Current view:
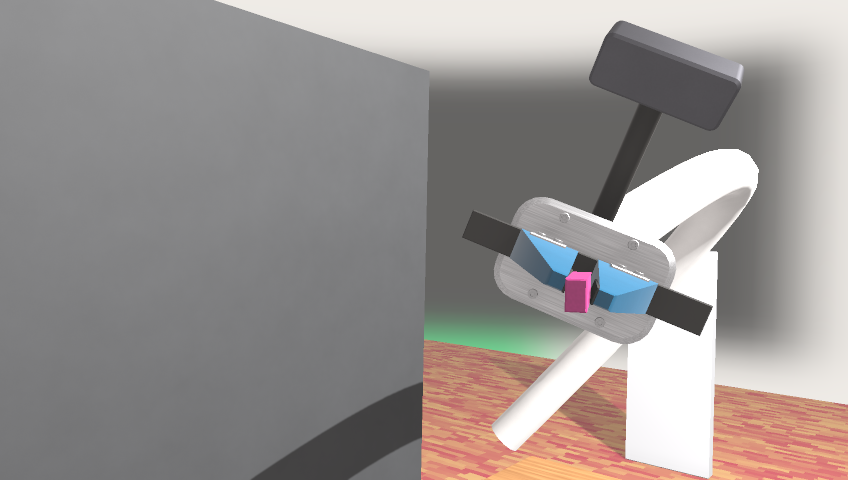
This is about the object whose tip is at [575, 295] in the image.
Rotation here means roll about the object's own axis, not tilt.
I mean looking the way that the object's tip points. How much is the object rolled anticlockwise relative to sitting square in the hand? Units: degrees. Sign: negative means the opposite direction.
-21.0
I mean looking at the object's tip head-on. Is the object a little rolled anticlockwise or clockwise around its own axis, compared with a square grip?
anticlockwise
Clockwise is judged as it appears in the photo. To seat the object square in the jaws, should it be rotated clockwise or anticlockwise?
clockwise
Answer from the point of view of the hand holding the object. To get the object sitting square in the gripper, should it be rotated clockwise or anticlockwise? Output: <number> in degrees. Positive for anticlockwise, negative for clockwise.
21.0
